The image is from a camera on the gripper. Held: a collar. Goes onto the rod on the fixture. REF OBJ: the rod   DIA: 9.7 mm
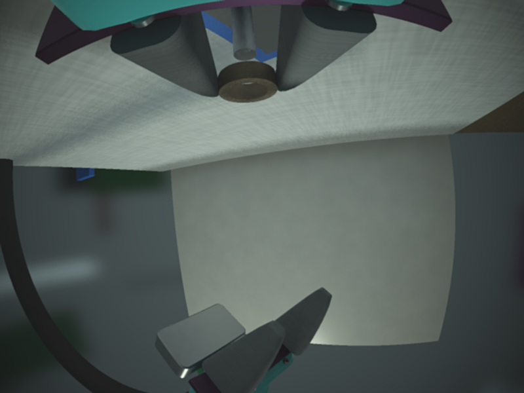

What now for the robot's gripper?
It's lined up and straight, so push it straight on.
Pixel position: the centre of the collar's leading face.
(246, 75)
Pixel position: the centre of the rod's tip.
(245, 54)
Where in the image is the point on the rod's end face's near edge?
(244, 48)
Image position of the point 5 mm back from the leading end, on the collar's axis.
(247, 85)
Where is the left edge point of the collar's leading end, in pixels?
(218, 78)
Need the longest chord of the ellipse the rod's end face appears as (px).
23 px
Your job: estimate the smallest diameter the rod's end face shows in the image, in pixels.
12 px
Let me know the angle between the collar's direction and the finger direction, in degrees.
91°
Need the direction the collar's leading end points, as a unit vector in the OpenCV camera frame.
[-0.08, -1.00, -0.01]
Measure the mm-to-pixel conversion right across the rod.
2.4
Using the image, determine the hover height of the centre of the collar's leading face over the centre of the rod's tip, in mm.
10.8 mm
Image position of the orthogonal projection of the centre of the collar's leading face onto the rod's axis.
(246, 75)
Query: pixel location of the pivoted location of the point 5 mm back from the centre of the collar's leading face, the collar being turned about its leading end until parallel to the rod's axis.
(247, 85)
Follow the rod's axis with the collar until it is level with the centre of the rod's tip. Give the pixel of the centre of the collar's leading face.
(245, 54)
